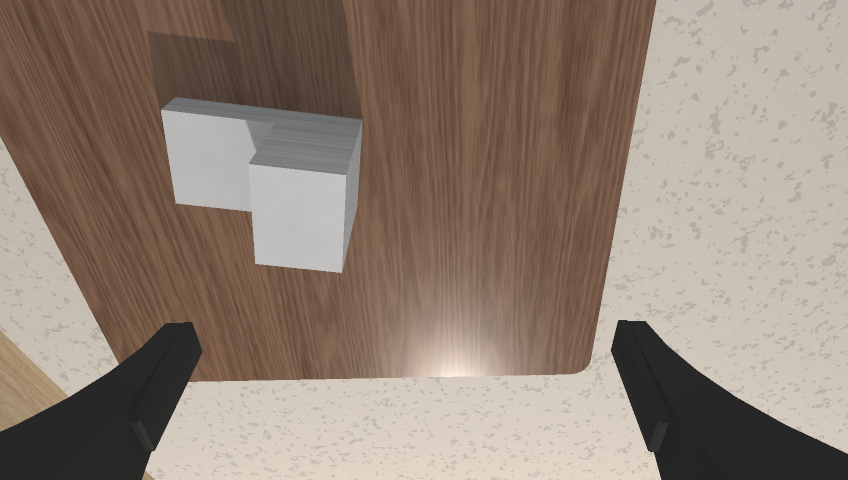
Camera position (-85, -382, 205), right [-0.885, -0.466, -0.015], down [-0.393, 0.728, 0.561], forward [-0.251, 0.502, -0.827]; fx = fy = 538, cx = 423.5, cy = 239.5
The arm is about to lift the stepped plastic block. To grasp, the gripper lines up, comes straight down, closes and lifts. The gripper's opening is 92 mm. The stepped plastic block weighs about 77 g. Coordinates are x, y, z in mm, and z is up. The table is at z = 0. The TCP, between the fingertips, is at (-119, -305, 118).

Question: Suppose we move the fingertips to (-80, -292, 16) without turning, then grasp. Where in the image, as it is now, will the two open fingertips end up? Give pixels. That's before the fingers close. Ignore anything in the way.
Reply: (184, 127) and (430, 124)

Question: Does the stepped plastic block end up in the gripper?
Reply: Yes
